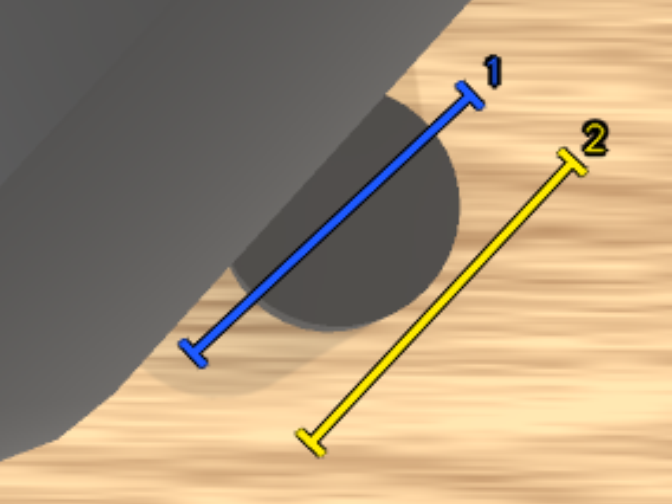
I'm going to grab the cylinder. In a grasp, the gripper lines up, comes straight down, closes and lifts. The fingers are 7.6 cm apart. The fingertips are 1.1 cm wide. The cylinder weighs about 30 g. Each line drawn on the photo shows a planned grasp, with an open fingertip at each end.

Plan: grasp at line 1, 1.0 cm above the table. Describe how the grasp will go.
It's held firmly, and lifts cleanly.
